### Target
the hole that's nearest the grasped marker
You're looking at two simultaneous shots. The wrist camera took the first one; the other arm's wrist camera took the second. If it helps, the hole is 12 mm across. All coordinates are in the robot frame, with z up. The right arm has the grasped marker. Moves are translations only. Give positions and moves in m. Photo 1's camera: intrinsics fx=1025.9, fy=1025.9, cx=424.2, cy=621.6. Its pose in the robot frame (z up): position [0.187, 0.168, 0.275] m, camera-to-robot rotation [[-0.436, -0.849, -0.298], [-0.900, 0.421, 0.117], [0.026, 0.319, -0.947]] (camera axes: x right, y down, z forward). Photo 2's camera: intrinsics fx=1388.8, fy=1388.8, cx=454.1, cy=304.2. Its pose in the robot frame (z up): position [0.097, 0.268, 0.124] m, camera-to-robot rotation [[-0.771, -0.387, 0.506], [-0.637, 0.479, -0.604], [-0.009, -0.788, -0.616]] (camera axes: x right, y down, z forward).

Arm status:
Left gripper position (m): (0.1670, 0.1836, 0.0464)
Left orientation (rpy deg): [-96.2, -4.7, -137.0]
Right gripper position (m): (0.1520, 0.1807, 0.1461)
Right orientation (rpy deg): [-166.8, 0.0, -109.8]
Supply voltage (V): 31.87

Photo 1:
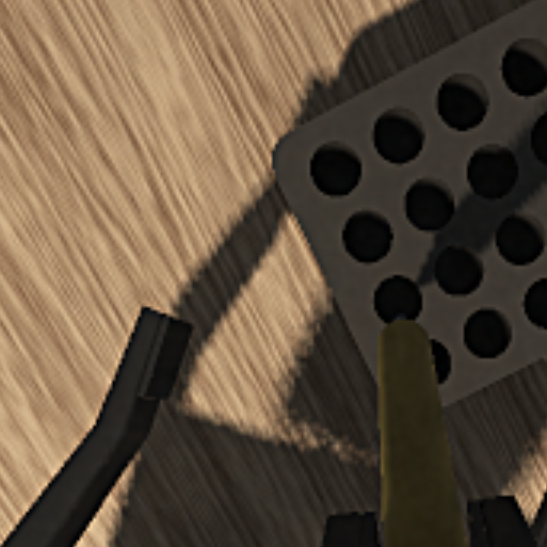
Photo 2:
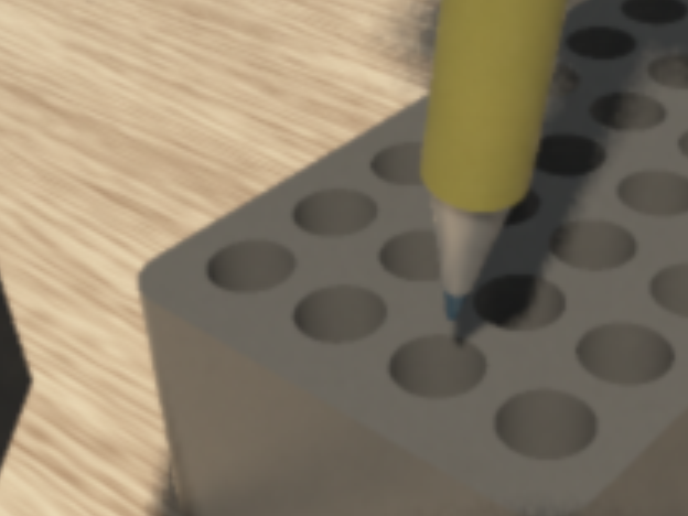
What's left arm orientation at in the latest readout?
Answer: [-96.2, -4.7, -137.0]
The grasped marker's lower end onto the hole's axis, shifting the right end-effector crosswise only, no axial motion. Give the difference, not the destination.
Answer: (0.0030, -0.0009, 0.0000)
